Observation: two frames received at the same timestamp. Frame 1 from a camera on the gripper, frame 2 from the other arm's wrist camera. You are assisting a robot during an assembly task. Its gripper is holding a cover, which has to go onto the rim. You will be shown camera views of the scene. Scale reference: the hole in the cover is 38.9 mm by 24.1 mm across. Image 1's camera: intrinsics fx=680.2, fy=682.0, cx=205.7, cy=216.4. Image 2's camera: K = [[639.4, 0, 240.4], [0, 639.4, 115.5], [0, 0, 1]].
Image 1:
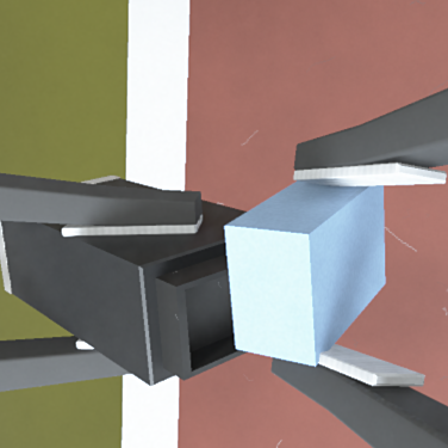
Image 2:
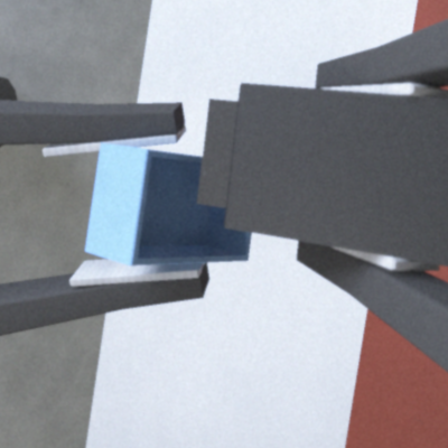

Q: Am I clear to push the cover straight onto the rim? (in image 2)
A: Not yet. Tilt the cover's tail end 19.4° toward the camera, pivoting on its leading end. Twist it 2.4° clockwise, as seen from its tail end. Move the cover 15.5 mm up in the image and 4.4 mm toward the camera. Then push it straight on.
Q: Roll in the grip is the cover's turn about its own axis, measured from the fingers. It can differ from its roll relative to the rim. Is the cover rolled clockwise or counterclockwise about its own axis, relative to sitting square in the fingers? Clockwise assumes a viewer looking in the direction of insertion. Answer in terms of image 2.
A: Counterclockwise
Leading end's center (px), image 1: (276, 252)
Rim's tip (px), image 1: (243, 309)
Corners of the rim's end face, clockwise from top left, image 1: (176, 286), (297, 244), (300, 328), (183, 380)
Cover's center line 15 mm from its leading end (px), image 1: (337, 260)
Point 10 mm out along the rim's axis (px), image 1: (271, 321)
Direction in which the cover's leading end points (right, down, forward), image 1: [-0.84, -0.08, 0.53]
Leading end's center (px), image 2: (202, 210)
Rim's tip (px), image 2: (236, 152)
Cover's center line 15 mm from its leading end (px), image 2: (164, 202)
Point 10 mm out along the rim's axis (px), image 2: (200, 148)
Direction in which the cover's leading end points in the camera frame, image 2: [0.74, 0.05, -0.67]
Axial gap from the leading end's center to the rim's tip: 8.8 mm
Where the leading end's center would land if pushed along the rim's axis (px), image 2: (234, 215)
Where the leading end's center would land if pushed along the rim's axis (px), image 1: (250, 244)
